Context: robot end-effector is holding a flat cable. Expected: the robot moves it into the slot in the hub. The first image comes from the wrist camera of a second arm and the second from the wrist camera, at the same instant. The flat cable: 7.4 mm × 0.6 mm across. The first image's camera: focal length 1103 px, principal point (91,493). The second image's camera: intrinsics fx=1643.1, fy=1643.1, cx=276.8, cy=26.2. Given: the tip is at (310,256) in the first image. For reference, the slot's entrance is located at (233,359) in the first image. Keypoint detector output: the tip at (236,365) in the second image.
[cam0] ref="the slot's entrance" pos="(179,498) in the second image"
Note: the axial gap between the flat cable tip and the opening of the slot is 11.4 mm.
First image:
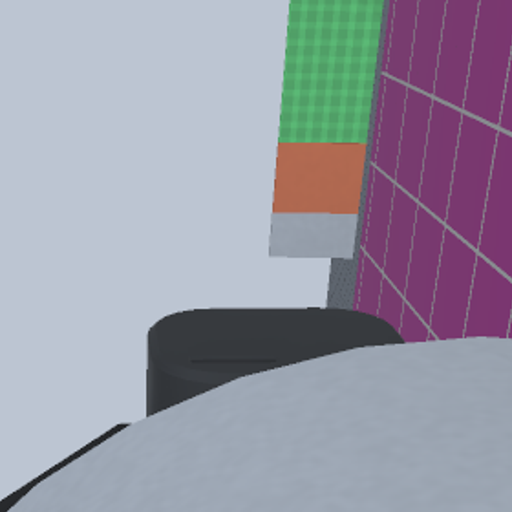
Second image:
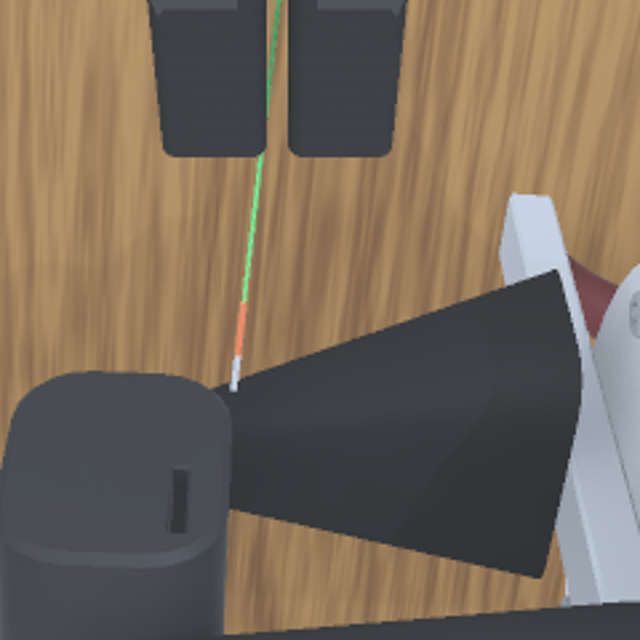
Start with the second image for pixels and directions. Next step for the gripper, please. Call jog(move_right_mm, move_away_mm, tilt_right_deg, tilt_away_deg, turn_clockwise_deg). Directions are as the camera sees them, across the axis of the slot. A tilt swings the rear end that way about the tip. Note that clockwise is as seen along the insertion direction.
jog(-5.0, -5.6, -3, 0, -3)

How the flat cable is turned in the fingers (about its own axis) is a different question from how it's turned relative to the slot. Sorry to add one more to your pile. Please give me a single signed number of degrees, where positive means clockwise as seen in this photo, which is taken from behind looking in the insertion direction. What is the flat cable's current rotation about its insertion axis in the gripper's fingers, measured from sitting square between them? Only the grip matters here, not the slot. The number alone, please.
3

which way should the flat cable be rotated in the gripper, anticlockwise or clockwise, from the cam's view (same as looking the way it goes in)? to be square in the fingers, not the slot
anticlockwise
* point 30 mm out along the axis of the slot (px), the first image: (251,28)
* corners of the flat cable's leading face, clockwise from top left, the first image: (268,255), (351,256), (352,258), (269,257)
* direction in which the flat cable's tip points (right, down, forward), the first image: [0.00, 0.87, 0.50]
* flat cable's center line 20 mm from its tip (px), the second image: (257,185)
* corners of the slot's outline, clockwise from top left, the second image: (173,467), (188,467), (184,530), (168,530)
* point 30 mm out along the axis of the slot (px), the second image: (185,233)
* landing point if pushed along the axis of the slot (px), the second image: (232,458)
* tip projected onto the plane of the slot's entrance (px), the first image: (300,376)
